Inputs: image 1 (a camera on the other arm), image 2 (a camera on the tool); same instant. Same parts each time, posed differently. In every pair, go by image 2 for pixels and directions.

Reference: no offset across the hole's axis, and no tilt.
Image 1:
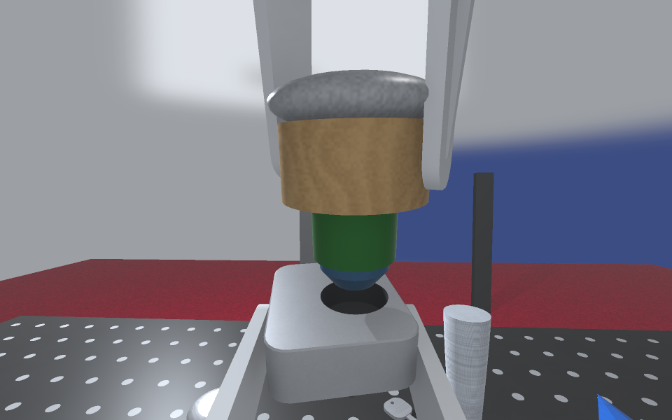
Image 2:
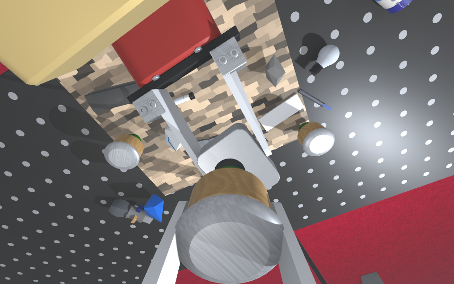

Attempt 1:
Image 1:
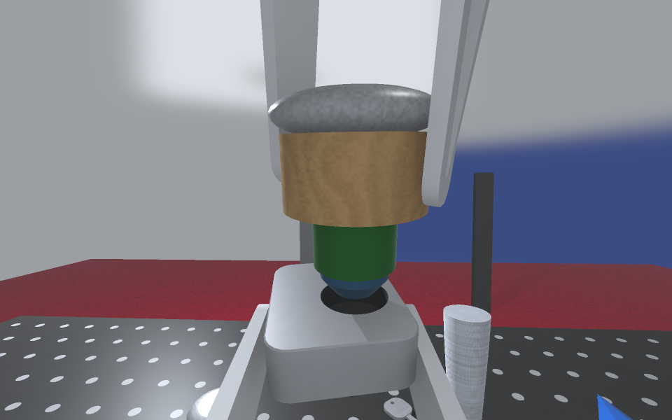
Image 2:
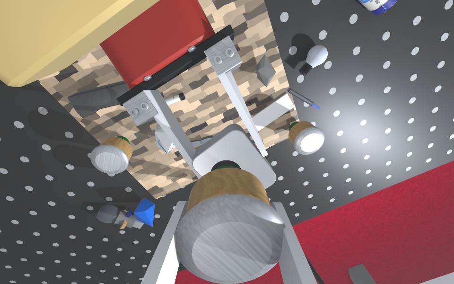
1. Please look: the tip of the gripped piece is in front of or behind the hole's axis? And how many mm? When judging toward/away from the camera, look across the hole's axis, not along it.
0 mm
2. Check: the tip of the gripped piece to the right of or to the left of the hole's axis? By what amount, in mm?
0 mm
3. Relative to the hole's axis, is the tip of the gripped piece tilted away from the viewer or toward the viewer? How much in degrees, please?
0°
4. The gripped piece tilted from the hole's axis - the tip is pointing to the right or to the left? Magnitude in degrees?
0°
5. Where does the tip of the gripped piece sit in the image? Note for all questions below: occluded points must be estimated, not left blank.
(226,176)
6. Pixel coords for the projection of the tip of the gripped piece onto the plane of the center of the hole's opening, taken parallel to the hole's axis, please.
(226,174)

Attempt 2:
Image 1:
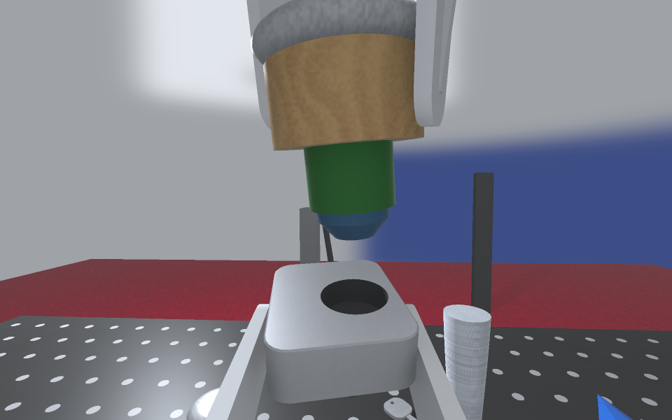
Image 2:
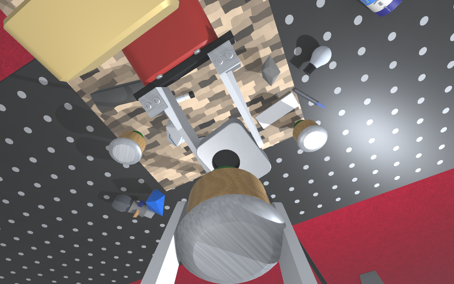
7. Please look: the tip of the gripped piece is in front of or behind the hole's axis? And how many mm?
0 mm
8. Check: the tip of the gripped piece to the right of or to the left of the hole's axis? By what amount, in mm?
0 mm
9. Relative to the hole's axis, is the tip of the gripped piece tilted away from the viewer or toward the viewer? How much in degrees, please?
0°
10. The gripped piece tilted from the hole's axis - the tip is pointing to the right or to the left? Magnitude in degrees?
Left, 5°
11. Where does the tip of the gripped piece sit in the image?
(225,176)
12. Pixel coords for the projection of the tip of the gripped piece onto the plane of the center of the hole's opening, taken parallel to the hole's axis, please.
(225,162)

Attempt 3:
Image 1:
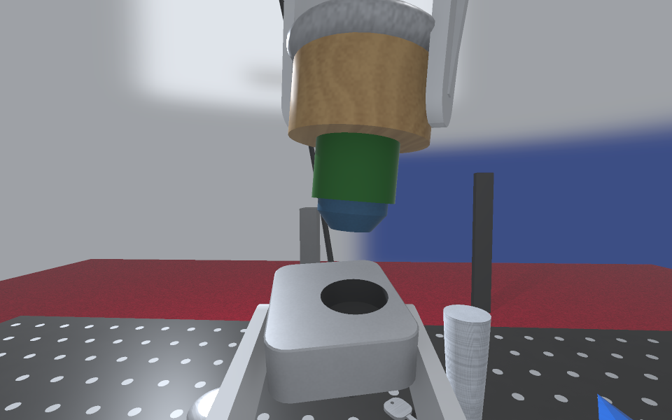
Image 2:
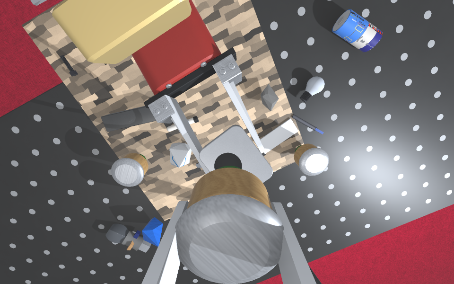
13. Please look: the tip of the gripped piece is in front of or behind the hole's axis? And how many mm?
Behind, 1 mm
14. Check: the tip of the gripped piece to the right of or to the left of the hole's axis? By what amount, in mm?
Right, 2 mm
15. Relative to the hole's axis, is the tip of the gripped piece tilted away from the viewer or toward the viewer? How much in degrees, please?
Toward, 12°
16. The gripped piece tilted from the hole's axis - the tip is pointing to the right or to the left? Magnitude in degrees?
Left, 1°
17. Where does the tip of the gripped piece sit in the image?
(229,176)
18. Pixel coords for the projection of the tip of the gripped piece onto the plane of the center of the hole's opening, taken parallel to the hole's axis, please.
(230,167)
